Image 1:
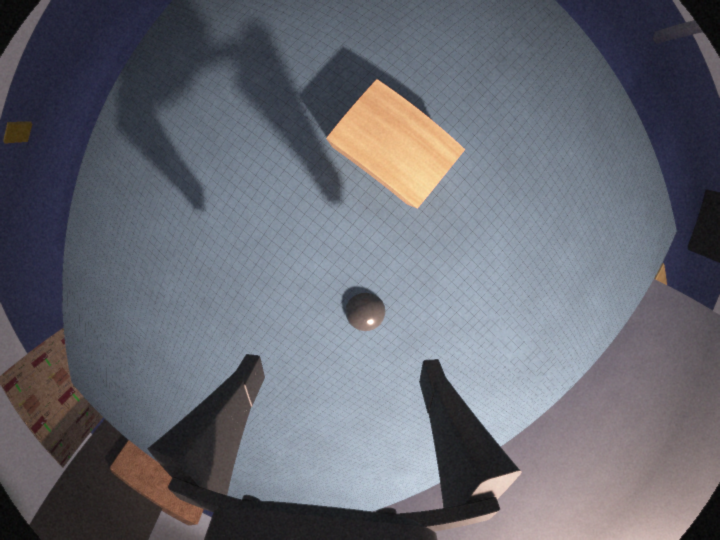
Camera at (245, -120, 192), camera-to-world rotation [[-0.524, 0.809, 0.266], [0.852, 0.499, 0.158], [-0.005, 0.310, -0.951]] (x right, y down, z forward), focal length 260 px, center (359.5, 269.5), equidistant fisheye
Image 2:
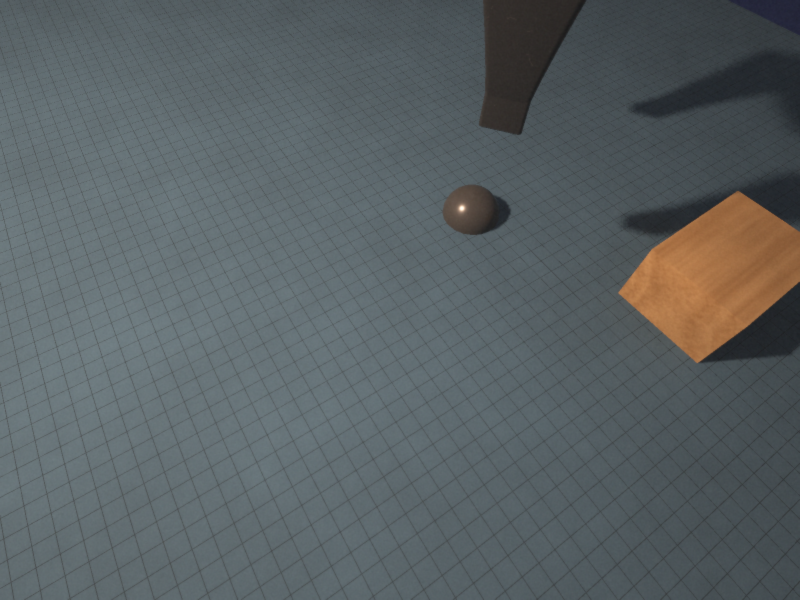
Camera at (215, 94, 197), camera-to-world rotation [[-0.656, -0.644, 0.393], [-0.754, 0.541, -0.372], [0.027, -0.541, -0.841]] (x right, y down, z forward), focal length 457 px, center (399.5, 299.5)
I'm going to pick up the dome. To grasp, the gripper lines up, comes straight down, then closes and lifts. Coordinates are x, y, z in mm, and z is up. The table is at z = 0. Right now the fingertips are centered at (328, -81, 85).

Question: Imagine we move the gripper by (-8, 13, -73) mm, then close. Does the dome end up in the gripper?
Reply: No

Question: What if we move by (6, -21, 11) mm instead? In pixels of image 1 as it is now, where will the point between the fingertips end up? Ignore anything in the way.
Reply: (295, 376)

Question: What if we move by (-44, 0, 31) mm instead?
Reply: (394, 349)

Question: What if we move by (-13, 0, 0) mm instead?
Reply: (352, 356)

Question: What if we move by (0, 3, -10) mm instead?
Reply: (346, 363)
